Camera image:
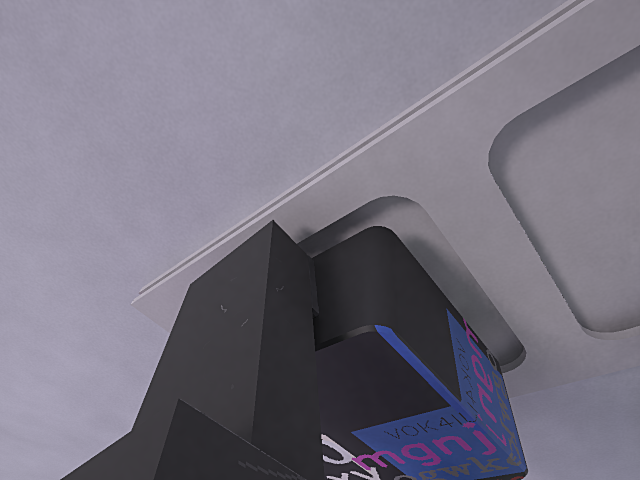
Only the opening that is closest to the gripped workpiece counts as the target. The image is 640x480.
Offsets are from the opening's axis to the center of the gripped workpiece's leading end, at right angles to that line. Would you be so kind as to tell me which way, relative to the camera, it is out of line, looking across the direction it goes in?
Away from the camera
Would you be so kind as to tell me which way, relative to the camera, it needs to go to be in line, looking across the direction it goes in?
Toward the camera
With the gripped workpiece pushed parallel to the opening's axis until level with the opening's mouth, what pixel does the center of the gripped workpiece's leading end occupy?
(352, 336)
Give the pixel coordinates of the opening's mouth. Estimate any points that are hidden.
(362, 333)
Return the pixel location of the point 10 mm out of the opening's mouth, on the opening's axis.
(360, 367)
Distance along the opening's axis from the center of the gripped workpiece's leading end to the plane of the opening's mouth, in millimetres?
1.9 mm
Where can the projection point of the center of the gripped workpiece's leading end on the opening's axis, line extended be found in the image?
(362, 339)
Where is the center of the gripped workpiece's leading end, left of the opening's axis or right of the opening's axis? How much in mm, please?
Left, 2.6 mm
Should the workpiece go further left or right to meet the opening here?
right
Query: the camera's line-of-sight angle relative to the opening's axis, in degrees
51°
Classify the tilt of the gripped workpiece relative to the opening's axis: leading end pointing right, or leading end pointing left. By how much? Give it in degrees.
0°
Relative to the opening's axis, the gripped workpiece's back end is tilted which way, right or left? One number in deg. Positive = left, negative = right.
0
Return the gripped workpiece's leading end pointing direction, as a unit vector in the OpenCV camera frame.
[0.12, -0.61, 0.78]
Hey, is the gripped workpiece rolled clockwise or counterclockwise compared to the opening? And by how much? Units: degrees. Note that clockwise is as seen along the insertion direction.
0°
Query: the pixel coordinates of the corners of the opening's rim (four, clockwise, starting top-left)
(192, 304), (404, 181), (536, 363), (338, 419)
